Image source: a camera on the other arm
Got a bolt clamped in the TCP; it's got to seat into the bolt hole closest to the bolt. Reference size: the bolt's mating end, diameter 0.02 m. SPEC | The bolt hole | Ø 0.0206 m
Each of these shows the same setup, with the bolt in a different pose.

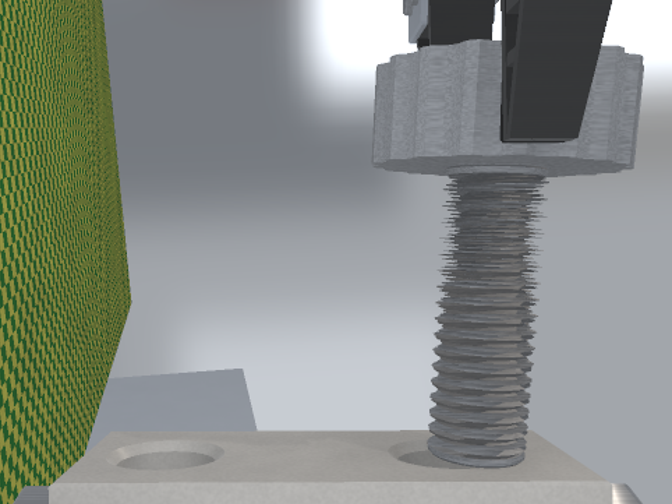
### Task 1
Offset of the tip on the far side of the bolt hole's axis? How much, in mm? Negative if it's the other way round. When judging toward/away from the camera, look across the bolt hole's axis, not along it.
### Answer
-2.5
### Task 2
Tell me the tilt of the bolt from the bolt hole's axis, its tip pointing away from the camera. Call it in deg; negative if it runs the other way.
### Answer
2.6
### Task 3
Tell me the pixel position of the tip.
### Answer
(475, 453)
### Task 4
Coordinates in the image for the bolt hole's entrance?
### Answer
(447, 452)
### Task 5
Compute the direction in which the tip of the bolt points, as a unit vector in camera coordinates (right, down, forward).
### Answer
[-0.03, 0.99, 0.15]

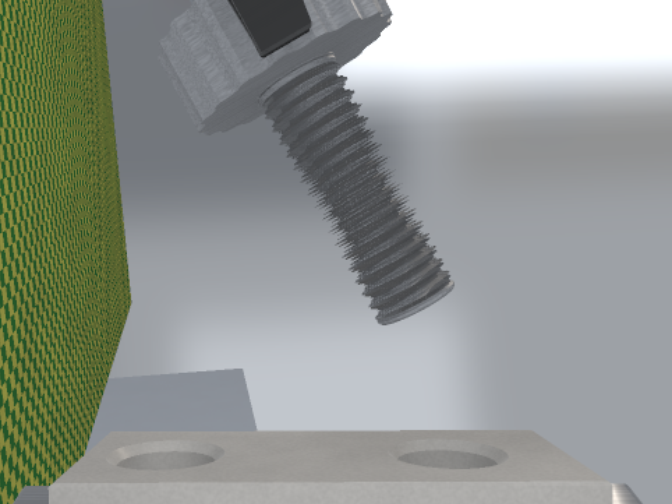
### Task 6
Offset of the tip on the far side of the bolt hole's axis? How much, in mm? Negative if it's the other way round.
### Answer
14.2
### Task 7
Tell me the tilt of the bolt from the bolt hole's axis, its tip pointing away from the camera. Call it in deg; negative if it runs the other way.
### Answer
8.4
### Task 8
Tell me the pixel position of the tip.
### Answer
(417, 305)
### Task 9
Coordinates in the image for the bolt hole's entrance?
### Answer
(447, 452)
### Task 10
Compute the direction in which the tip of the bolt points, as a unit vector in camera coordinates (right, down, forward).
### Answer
[0.49, 0.87, 0.11]

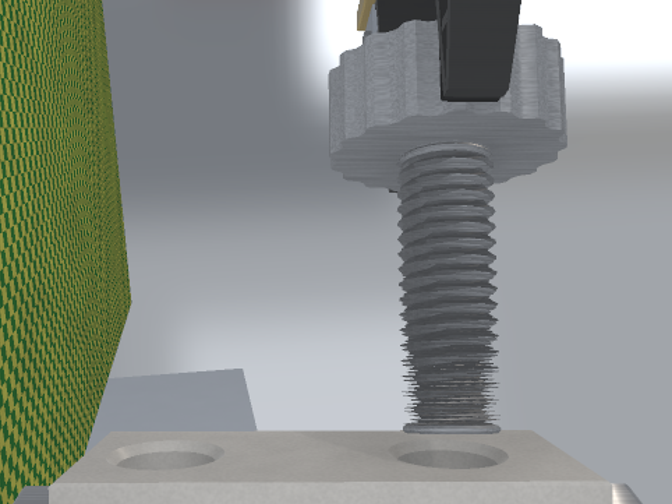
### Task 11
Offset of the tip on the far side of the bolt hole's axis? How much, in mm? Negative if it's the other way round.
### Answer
-5.7
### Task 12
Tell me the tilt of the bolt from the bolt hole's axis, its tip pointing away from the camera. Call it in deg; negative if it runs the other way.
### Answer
-10.8
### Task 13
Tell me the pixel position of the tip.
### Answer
(451, 432)
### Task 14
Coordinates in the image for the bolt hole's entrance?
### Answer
(447, 452)
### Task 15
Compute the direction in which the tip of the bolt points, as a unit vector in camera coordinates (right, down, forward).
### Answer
[0.00, 0.99, -0.10]

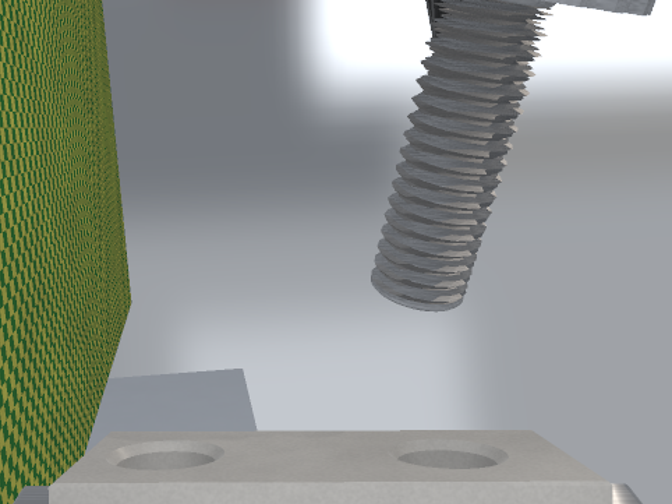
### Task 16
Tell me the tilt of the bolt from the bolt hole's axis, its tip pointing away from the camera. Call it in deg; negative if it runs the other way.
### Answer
22.9
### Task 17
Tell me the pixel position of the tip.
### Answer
(415, 289)
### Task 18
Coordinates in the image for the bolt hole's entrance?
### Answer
(447, 452)
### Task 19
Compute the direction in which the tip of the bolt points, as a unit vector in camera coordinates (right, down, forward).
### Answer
[-0.15, 0.85, 0.50]

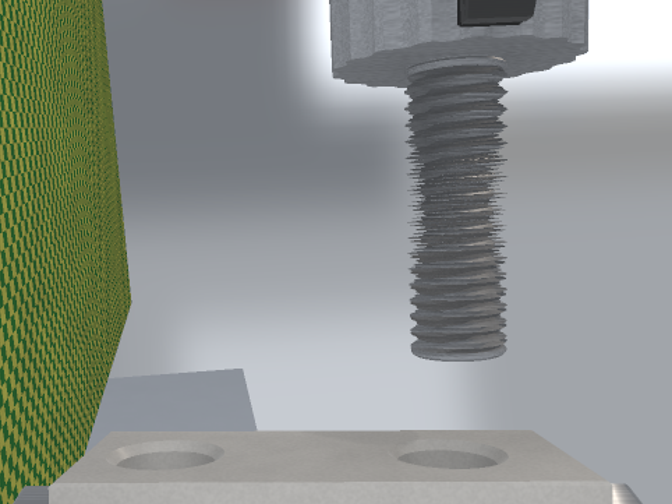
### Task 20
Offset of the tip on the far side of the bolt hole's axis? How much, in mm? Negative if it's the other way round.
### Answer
1.3
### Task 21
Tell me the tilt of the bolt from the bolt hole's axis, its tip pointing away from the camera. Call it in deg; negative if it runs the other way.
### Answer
5.0
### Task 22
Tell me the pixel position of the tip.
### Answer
(458, 352)
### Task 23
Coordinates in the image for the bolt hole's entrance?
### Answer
(447, 452)
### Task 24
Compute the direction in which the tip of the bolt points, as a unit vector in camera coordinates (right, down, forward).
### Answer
[0.05, 0.98, 0.17]

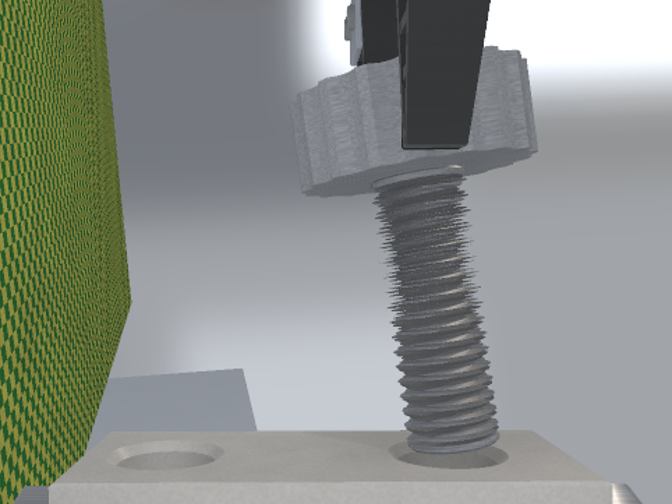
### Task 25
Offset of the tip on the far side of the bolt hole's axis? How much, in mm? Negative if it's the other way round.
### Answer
3.4
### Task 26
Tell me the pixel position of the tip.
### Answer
(453, 442)
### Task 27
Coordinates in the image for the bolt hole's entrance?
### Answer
(447, 452)
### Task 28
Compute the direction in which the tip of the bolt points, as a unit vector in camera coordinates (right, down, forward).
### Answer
[0.15, 0.99, 0.07]
